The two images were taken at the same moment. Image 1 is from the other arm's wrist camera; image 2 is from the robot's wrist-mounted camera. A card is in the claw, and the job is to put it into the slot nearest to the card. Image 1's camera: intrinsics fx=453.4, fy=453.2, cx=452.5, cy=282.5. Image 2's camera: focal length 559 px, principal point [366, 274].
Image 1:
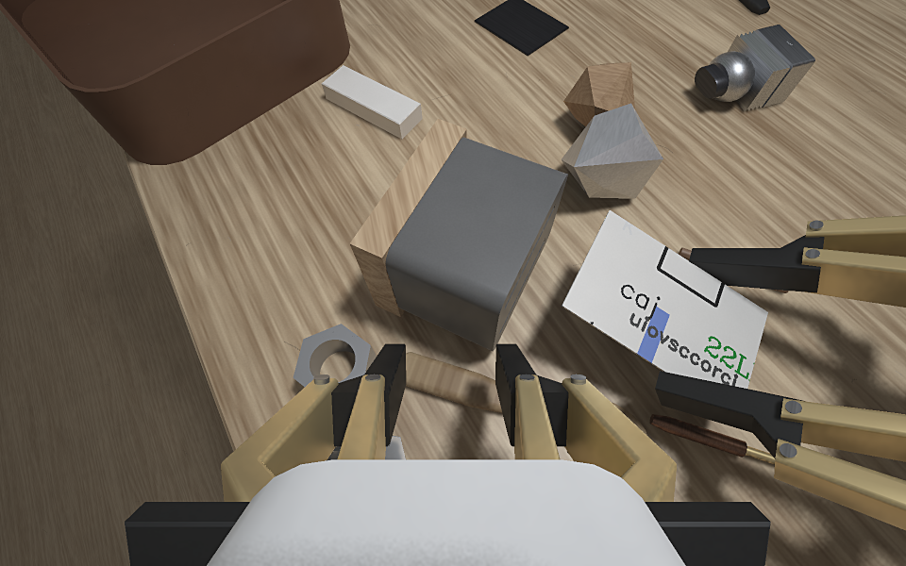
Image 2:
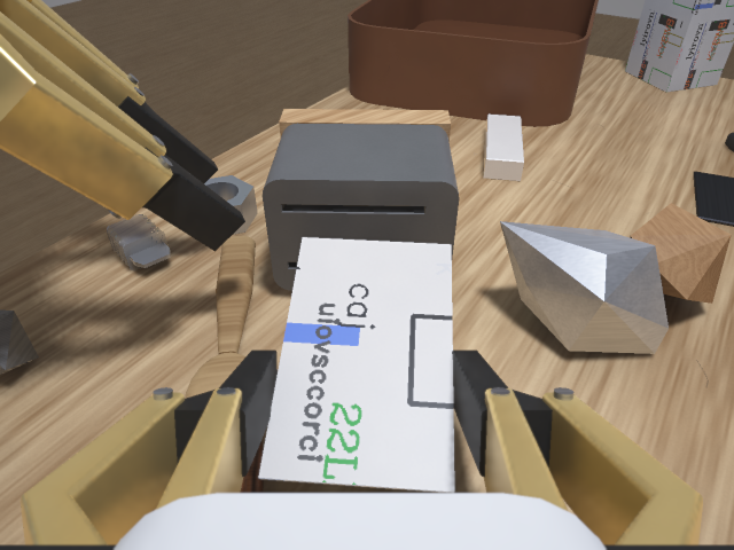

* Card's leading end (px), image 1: [586, 255]
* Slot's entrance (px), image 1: [531, 254]
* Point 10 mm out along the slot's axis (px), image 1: [553, 262]
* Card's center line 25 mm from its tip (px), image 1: [635, 286]
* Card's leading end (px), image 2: [376, 241]
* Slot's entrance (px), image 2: [353, 209]
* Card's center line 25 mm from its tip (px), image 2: [371, 299]
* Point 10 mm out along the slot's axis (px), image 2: [351, 223]
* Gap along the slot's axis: 21.5 mm
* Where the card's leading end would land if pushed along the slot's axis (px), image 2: [377, 209]
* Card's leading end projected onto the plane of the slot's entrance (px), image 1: [539, 237]
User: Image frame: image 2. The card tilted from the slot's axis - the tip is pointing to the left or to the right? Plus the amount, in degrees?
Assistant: 2° right
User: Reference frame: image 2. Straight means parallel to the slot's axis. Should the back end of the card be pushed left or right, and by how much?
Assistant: Right, 2°
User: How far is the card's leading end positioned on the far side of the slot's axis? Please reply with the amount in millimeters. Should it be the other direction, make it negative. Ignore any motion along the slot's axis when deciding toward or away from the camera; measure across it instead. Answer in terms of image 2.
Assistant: -0.7
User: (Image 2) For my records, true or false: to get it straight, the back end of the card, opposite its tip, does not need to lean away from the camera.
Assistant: True
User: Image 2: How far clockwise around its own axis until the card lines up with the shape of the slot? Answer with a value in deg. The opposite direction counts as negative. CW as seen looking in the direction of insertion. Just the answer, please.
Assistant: 0
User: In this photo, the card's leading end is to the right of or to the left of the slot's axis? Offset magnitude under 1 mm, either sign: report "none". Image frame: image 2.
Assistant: Right
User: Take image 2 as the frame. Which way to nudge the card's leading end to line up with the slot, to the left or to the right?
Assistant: Left
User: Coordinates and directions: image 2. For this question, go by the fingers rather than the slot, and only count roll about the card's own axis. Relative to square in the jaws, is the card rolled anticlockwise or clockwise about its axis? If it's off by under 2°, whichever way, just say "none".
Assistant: none
